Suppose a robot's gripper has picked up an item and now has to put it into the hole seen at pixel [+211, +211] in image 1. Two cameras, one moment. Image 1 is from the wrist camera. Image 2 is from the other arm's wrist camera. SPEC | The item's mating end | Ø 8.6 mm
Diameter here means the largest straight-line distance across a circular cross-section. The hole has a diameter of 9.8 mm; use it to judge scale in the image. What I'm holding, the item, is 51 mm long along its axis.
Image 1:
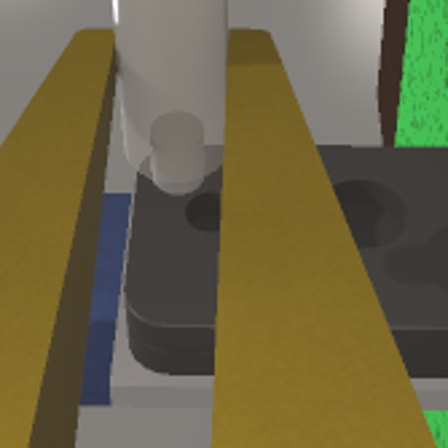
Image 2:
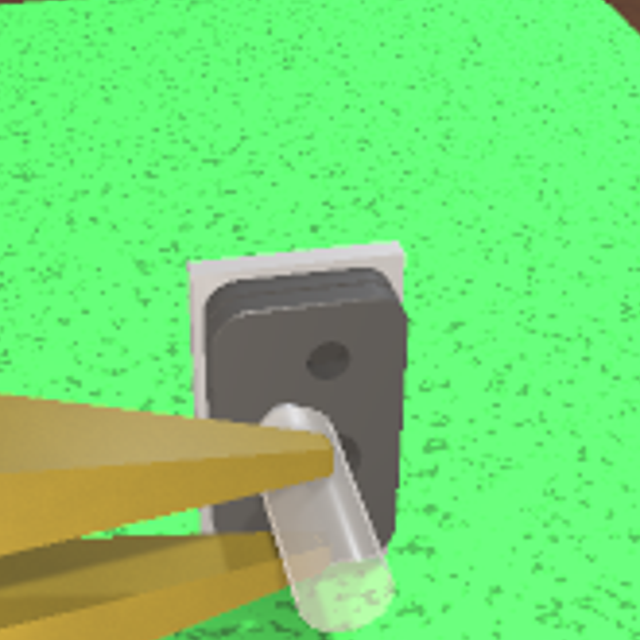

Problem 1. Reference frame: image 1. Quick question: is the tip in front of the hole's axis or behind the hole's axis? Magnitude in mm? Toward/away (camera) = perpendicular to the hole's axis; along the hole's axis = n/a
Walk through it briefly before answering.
Image 1: tip at [178, 175], hole at [211, 211]
Image 2: tip at [284, 420], hole at [328, 361]
Let g be the gap along the axis, d the offset away from image 1's camera, and s the offset to the right in image 1
s ≈ -5.4 mm
In image 1 it looks 5.8 mm out along the axis: 0.67 g + 0.74 d + 0.01 s = 5.8
In image 2 it looks -12.7 mm across the axis (right is positive): 0.96 d - 0.27 s = -12.7
Solving: g = 25.0 mm, d = -14.7 mm
Answer: in front, 14.7 mm

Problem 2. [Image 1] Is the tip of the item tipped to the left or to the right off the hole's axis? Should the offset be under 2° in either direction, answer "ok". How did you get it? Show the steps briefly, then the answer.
Tip at [178, 175]
30 mm back along its center line: [171, 33]
If it were straight, that would be at [171, 33]
The difference has a component of 0.0 px to the left
At about 6.69 px/mm, that's 0.0 / 6.69 = 0.0 mm
Its back end leans asin(0.0 / 30) = 0° that way
Answer: ok

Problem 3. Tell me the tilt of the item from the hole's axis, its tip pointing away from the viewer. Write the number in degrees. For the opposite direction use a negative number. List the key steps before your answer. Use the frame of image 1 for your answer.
Tip at [178, 175]
30 mm back along its center line: [171, 33]
If it were straight, that would be at [171, 33]
The difference has a component of 0.0 px away from the viewer
At about 4.24 px/mm, that's 0.0 / 4.24 = 0.0 mm
Its back end leans asin(0.0 / 30) = 0° that way
Answer: 0

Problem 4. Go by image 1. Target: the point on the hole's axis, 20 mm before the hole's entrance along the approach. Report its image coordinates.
[209, 132]

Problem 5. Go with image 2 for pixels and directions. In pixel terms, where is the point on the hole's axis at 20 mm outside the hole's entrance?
[351, 414]

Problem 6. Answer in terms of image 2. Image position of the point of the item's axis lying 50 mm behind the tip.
[344, 592]

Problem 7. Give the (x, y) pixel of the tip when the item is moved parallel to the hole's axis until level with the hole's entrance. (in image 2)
[260, 352]

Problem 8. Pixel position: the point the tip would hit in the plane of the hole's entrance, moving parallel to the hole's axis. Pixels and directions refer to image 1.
[183, 277]
